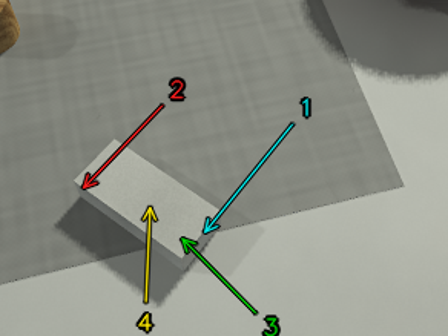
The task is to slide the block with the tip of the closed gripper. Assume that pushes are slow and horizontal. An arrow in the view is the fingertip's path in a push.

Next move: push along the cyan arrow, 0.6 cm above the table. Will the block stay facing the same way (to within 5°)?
No.
